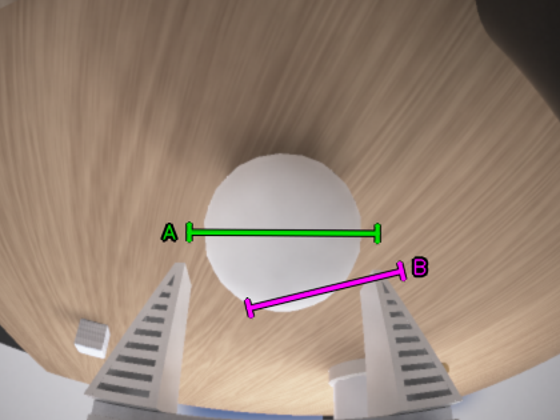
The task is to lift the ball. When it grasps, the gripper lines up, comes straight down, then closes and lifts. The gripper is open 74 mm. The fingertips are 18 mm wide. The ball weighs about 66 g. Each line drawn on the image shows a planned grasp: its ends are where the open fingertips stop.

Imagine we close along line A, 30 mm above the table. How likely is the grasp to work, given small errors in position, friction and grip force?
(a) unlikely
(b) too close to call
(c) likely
c
